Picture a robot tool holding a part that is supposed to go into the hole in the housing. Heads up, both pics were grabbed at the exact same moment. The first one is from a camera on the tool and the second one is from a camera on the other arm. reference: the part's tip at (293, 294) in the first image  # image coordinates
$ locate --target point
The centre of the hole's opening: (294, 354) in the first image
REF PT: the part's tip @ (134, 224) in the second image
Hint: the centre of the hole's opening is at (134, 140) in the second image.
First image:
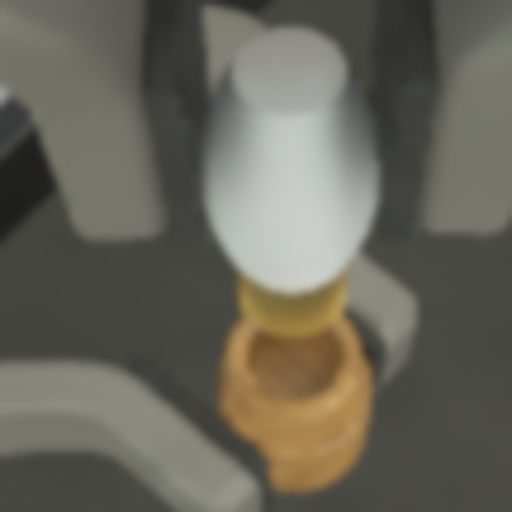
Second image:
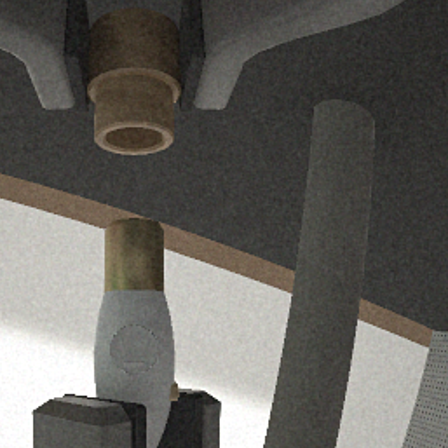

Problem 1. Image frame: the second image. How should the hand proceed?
It's lined up and straight, so push it straight in.
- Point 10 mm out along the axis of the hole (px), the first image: (293, 316)
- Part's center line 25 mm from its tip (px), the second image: (134, 376)
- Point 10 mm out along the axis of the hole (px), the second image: (134, 194)
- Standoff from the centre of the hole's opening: 15.3 mm
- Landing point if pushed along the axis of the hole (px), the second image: (134, 140)
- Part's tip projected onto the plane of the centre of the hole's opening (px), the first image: (294, 354)
